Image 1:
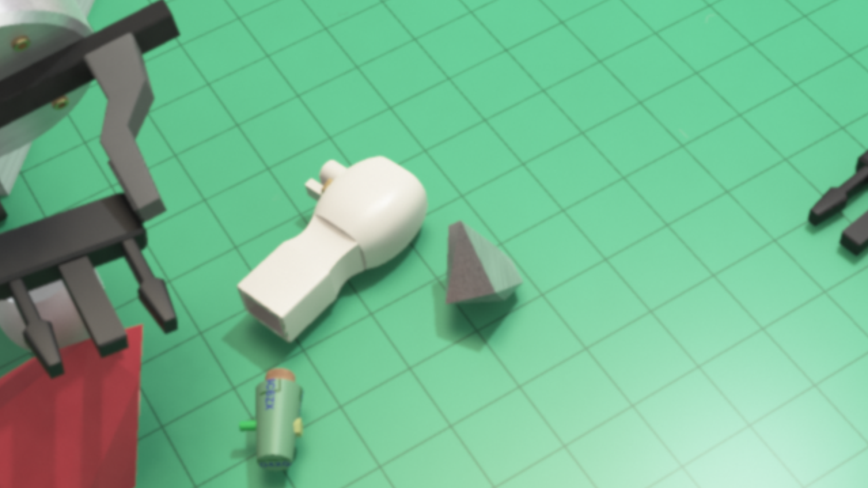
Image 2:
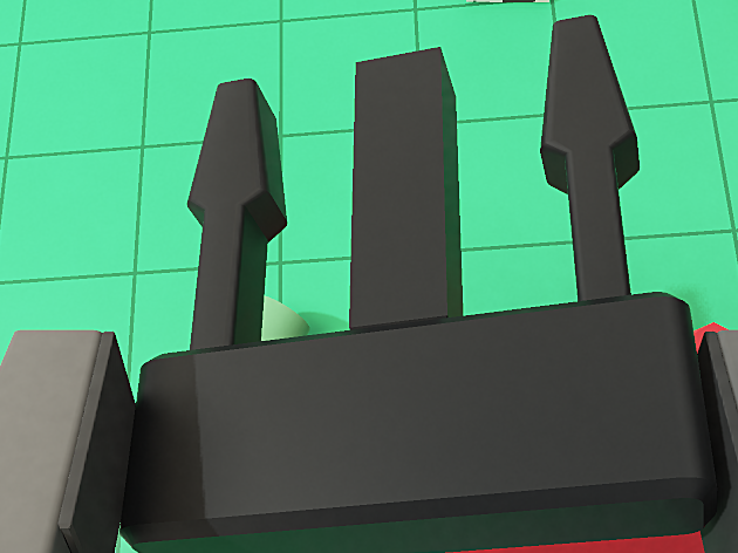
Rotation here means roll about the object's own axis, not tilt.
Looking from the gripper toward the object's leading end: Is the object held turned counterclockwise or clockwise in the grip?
counterclockwise
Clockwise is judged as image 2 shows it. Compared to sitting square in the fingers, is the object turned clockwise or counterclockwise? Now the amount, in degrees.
counterclockwise, 15°
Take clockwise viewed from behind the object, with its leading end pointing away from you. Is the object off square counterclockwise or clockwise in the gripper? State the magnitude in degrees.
counterclockwise, 15°
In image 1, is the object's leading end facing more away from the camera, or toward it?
toward
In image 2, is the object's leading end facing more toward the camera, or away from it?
away
